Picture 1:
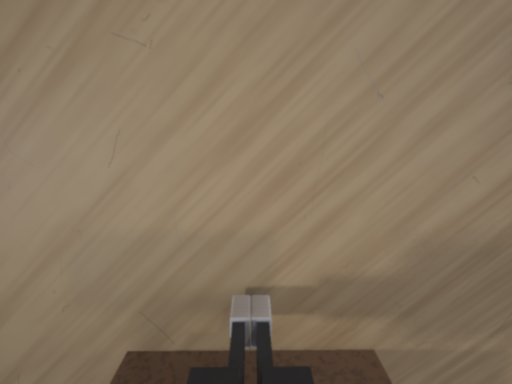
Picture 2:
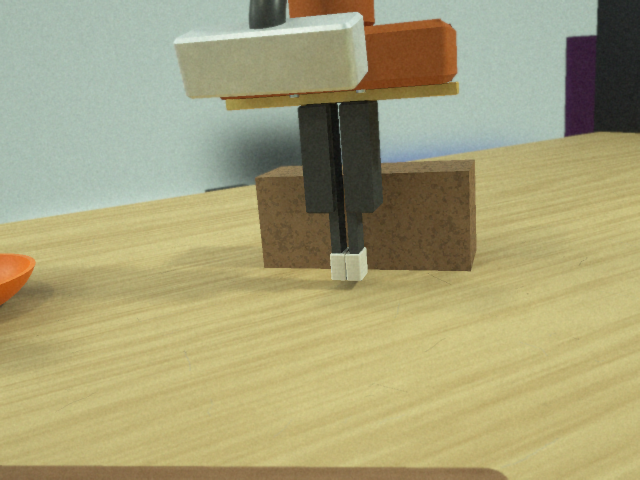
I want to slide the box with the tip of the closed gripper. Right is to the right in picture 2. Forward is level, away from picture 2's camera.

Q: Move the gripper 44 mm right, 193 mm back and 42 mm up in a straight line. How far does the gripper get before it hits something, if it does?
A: All the way
